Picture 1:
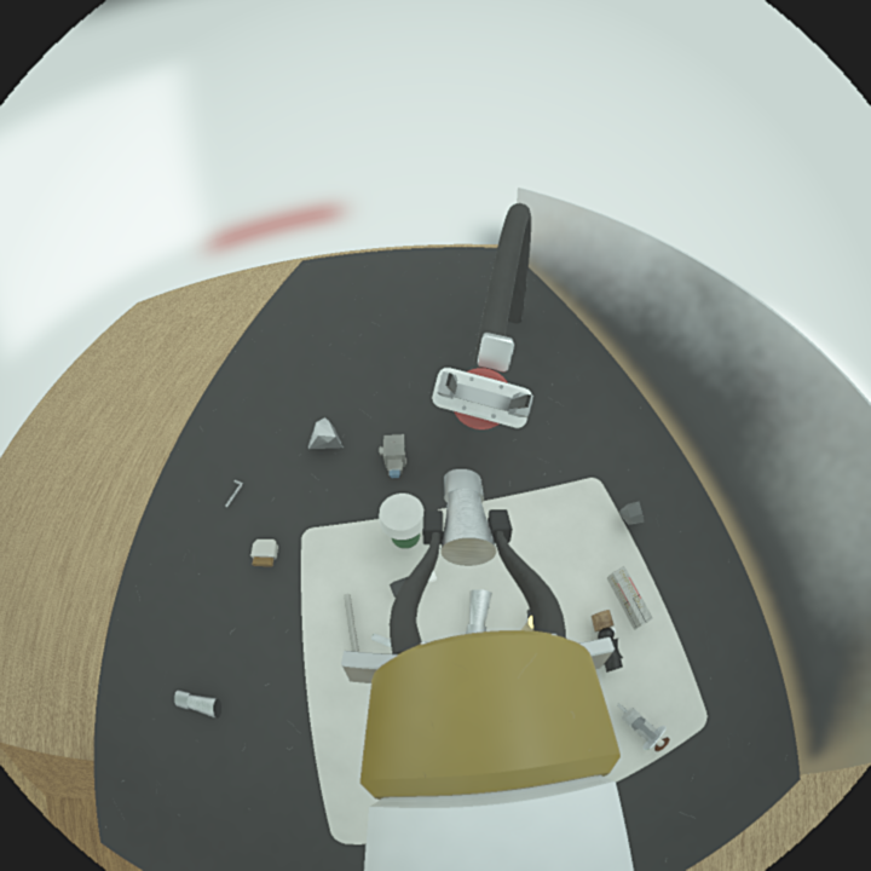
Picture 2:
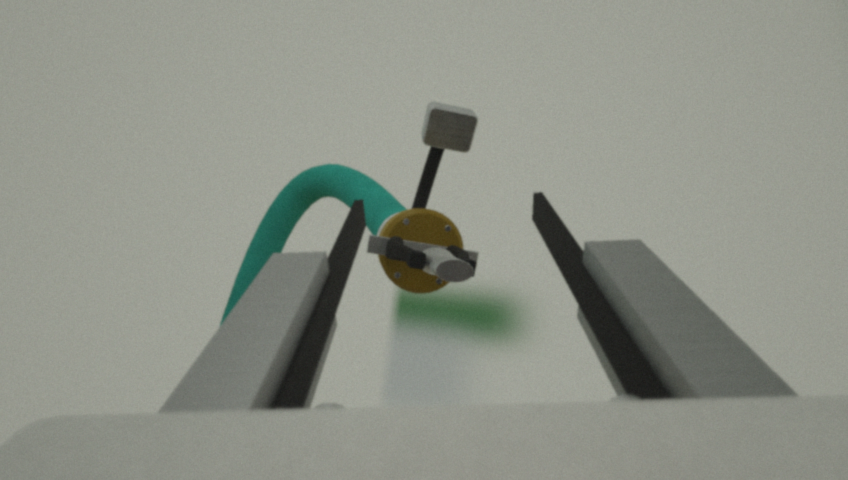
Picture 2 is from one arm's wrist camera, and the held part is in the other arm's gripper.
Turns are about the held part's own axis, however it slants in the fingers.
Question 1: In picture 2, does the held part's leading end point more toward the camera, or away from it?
Toward
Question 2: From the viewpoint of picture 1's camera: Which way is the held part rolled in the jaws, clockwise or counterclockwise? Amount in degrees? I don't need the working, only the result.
Clockwise, 5°
